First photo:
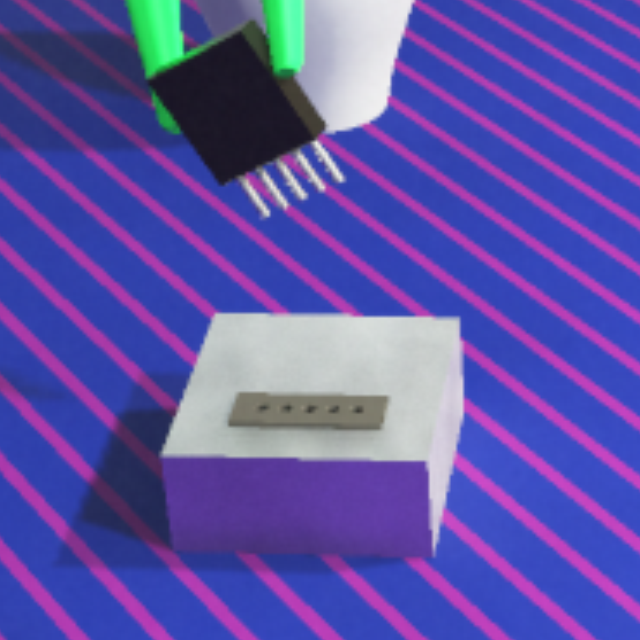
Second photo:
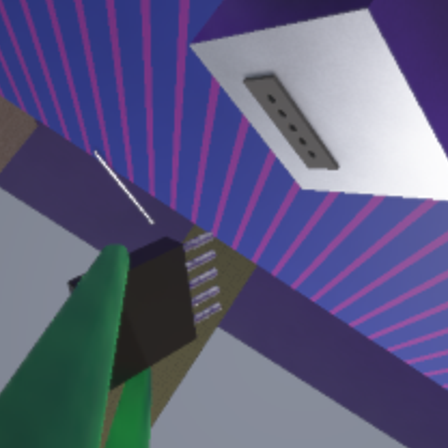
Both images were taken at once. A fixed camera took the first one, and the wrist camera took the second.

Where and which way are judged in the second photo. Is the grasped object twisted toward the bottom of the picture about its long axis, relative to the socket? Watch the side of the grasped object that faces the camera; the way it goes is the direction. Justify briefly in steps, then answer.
Across its leading end, its midline runs from (210, 231) to (219, 308)
Matched to the socket, that would run from (202, 229) to (226, 311)
So it's rolled about 15° toward the bottom of the picture
Final answer: Yes
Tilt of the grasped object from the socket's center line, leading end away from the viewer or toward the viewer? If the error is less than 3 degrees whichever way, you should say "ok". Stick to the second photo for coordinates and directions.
Away
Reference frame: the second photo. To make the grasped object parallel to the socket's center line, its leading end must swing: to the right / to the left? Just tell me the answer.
Left
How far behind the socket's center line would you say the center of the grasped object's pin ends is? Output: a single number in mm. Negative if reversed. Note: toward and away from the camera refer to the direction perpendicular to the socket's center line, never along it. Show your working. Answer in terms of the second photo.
The second photo: leading end at (215, 271), socket at (291, 127)
The first photo: leading end at (303, 198), socket at (308, 408)
Let g be the gap along the axis, d the offset away from the second photo's camera, and s the offset to the right in the second photo
s ≈ 4.3 mm
In the second photo it looks 38.9 mm out along the axis: 0.88 g + 0.48 d - 0.01 s = 38.9
In the first photo it looks 42.9 mm out along the axis: 0.86 g - 0.47 d + 0.18 s = 42.9
Solving: g = 46.6 mm, d = -4.3 mm
Final answer: -4.3
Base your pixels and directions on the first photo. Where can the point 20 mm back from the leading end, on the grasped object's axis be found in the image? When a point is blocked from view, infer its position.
(246, 118)
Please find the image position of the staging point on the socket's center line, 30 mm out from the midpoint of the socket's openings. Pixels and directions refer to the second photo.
(233, 214)
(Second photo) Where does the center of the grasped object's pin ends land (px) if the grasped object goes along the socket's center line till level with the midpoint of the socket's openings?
(309, 131)
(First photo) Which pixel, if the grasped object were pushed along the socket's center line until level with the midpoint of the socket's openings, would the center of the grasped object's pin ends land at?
(319, 395)
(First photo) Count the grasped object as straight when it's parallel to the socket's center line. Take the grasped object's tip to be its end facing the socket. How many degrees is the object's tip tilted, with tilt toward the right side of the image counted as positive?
30°
